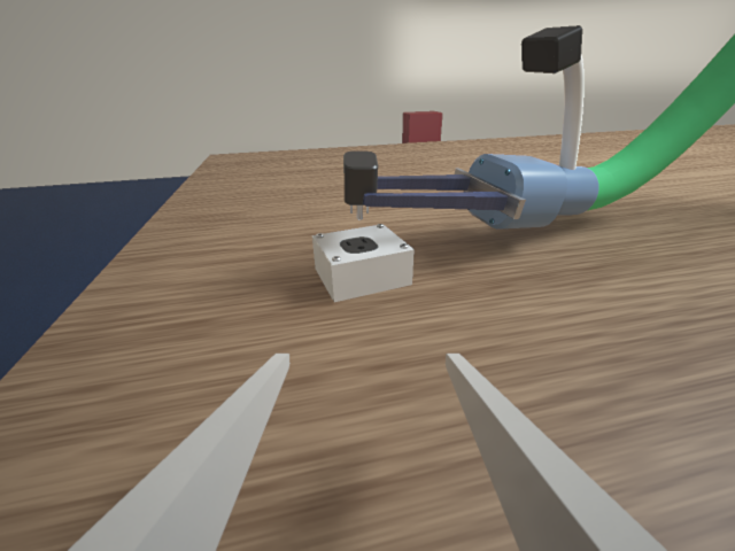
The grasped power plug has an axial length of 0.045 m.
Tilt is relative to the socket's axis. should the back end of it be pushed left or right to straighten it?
left

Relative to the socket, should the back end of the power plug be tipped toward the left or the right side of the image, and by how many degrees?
Toward the left side, 2 degrees

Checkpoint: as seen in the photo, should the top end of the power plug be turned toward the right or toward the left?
left

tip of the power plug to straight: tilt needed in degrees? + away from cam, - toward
-11°

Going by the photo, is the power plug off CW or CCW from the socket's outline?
It's off 18° CW.

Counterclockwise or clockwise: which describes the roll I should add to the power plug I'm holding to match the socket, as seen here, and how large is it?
Counterclockwise, 18°.

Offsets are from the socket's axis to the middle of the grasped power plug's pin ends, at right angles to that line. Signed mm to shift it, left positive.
2 mm

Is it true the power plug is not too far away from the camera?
No

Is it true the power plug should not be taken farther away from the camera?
Yes

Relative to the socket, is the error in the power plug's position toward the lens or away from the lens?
Away from the lens
